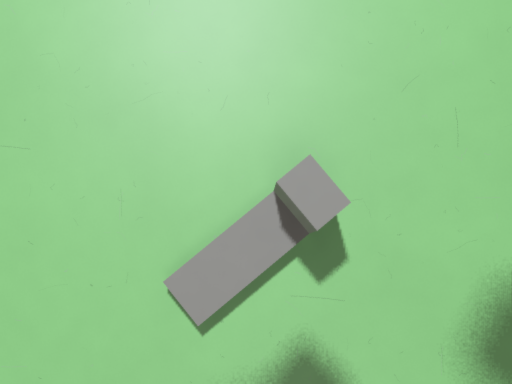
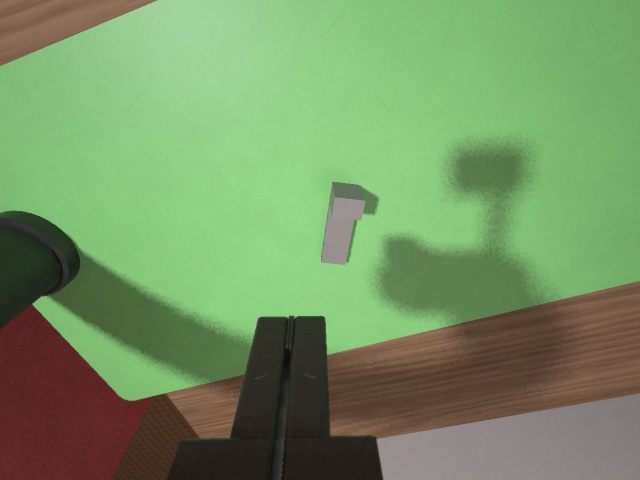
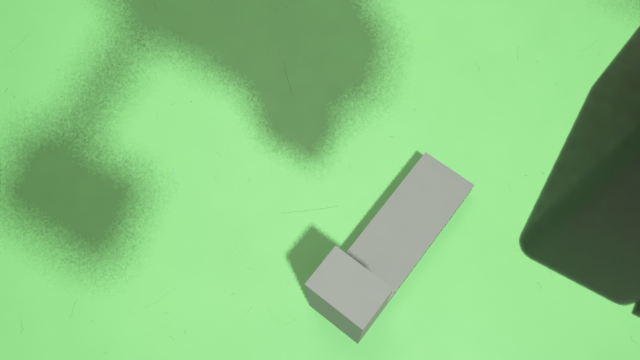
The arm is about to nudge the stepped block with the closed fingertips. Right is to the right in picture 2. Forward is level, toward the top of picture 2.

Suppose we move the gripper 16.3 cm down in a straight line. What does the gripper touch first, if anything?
Nothing
